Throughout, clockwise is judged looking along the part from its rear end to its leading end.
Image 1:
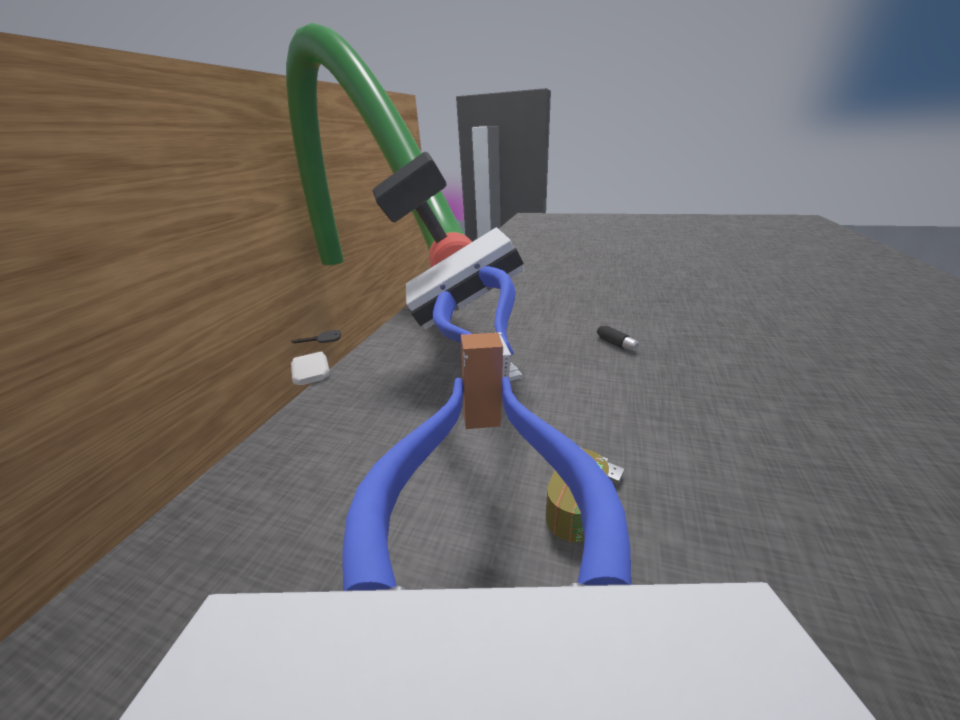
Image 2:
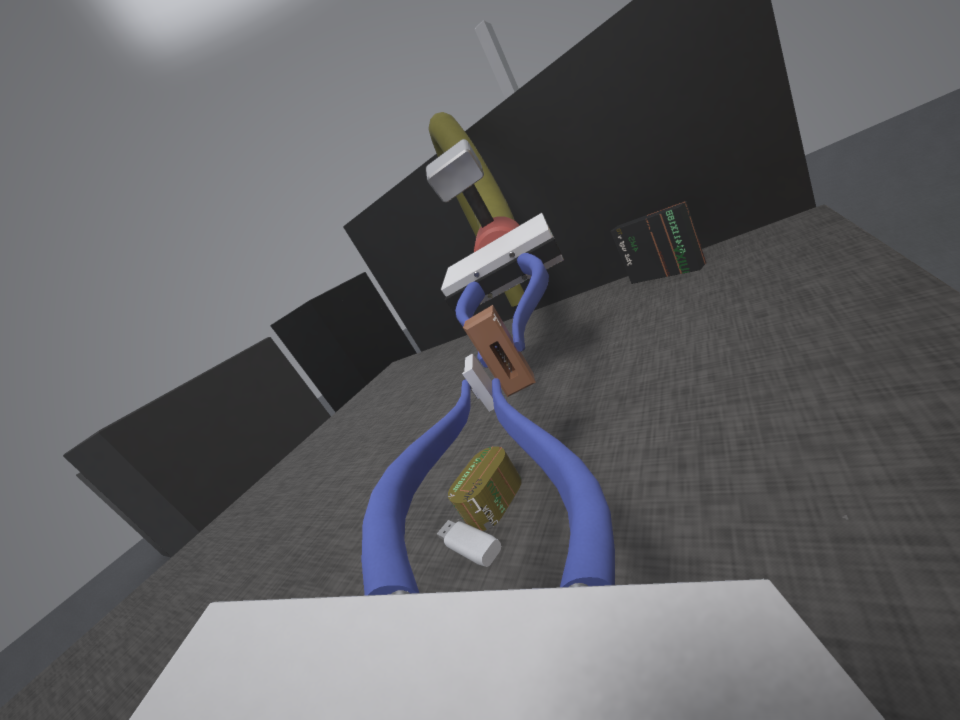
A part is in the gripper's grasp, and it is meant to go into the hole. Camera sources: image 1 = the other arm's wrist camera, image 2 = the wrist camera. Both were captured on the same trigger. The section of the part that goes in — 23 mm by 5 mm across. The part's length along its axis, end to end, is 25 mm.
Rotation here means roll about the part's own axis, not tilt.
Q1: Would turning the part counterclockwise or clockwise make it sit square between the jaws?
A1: Clockwise

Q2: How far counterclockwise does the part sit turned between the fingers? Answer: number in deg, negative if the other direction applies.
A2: 30
